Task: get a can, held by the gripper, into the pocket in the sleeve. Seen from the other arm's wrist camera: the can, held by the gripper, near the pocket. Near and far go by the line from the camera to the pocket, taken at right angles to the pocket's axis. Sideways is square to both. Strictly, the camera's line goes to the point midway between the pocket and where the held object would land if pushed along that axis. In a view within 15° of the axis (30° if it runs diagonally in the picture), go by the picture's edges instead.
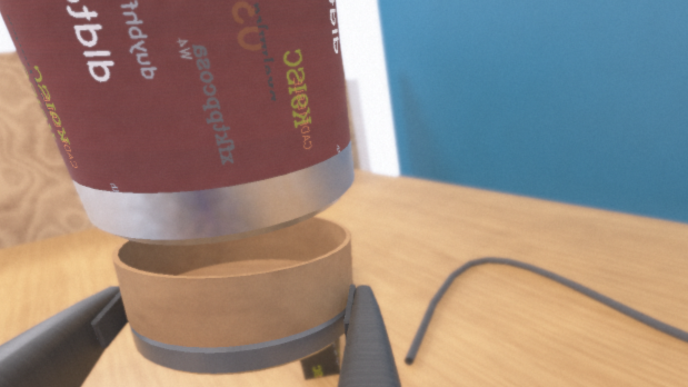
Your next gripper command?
Tilt the can's rear end 6° right and 8° farther from the camera, pivoting on its leading end. Move the can 16.8 mm farther from the camera. Then slide it straight in.
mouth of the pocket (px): [239, 238]
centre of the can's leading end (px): [231, 194]
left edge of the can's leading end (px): [104, 213]
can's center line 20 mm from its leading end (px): [206, 95]
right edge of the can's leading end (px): [343, 177]
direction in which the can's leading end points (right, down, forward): [0.04, 0.84, 0.54]
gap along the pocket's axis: 14.6 mm
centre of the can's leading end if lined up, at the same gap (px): [231, 181]
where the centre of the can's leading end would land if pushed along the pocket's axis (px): [241, 258]
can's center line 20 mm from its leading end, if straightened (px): [217, 93]
